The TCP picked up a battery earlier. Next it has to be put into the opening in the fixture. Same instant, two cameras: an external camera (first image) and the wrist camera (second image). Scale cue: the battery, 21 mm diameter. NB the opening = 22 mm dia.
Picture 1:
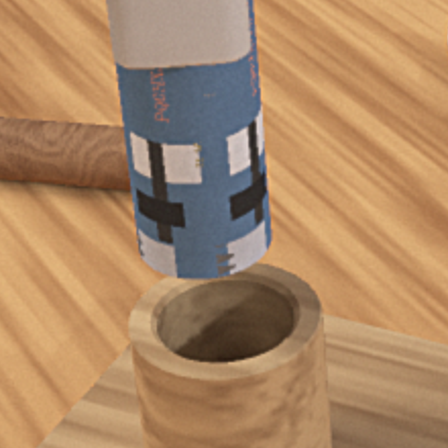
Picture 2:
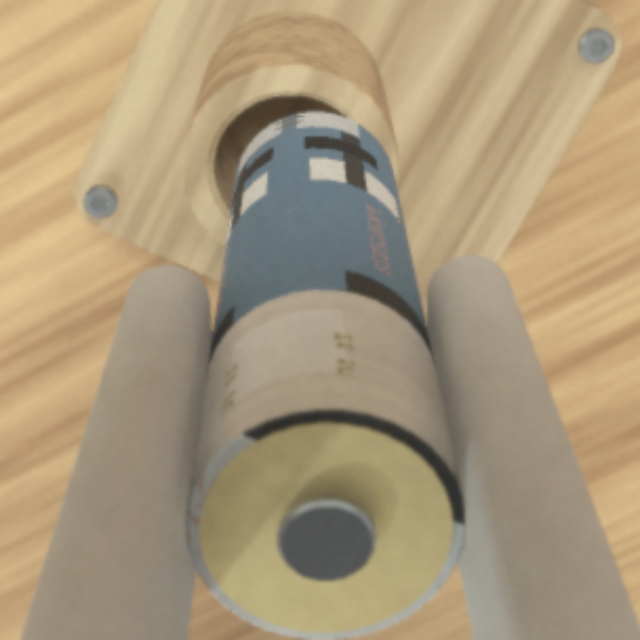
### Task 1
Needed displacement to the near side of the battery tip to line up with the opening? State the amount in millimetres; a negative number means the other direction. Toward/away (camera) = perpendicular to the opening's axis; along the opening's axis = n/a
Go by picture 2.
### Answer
-2
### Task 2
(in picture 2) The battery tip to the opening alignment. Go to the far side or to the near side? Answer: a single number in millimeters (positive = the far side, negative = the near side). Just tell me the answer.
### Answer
2
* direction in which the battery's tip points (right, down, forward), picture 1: [0.07, 0.86, 0.51]
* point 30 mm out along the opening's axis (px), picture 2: (289, 261)
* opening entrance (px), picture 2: (291, 170)
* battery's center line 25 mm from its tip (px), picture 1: (191, 103)
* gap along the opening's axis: 12 mm
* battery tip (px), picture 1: (205, 242)
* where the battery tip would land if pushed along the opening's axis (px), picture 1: (211, 304)
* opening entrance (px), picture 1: (225, 315)
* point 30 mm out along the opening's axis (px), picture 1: (209, 154)
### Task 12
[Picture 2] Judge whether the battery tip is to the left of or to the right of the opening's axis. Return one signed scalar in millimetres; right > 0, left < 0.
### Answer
3
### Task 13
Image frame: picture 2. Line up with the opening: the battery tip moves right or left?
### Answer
left
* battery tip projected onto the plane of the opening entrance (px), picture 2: (314, 155)
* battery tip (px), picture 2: (315, 186)
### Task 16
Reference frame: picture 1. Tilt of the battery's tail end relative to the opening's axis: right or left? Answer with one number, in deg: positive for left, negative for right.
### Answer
0
